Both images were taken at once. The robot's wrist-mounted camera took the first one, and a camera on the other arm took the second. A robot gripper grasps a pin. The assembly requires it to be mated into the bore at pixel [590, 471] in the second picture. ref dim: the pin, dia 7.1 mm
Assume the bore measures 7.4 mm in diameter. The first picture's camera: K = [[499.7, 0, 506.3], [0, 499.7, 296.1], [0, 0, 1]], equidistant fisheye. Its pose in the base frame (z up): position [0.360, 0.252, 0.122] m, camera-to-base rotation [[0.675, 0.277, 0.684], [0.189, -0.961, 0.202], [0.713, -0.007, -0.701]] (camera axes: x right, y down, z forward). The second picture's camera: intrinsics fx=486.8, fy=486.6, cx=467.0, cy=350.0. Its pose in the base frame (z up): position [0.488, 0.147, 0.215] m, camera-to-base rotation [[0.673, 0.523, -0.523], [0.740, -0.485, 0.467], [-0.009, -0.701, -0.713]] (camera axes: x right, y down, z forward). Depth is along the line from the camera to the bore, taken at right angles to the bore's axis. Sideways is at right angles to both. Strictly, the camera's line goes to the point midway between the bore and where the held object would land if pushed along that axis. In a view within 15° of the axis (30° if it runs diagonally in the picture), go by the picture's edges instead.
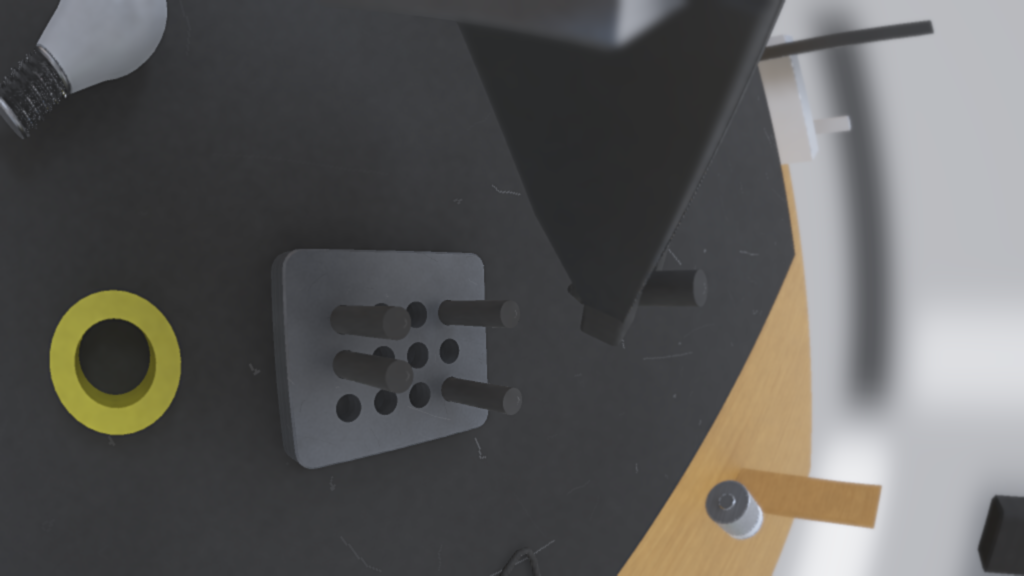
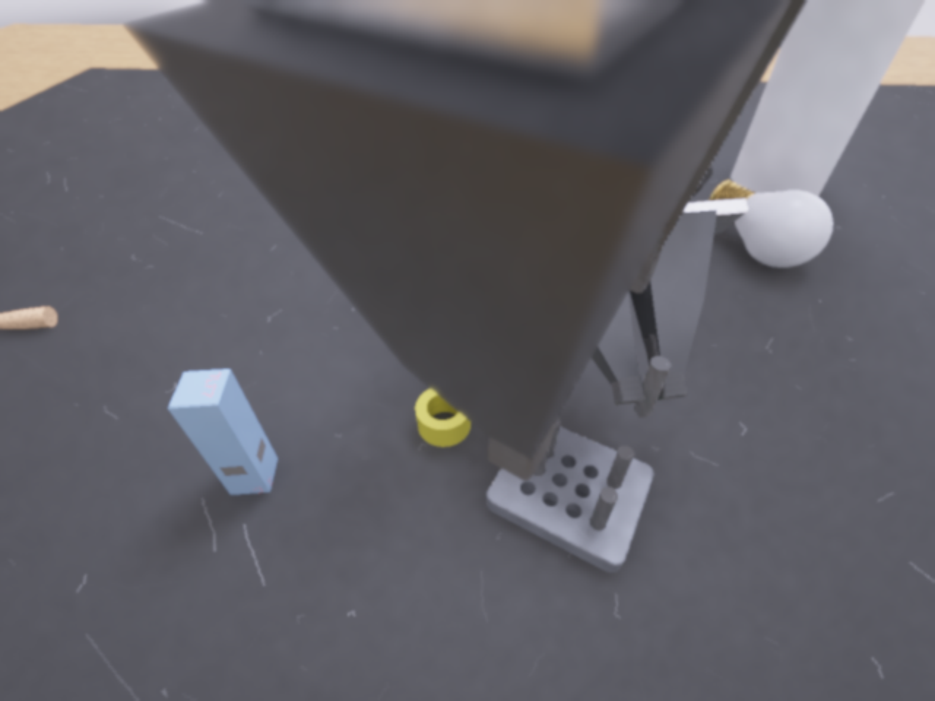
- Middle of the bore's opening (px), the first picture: (416, 314)
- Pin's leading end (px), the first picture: (570, 289)
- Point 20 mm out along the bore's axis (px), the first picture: (463, 316)
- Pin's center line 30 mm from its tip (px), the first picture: (692, 288)
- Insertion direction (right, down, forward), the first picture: [-0.71, 0.01, 0.70]
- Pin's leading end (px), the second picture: (640, 416)
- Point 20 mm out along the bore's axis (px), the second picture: (598, 448)
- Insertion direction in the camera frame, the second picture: [0.01, 0.70, 0.71]
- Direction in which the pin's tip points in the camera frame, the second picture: [0.02, 0.70, 0.71]
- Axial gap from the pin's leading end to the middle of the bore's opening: 44.3 mm
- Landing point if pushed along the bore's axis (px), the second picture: (617, 472)
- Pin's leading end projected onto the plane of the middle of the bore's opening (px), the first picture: (447, 292)
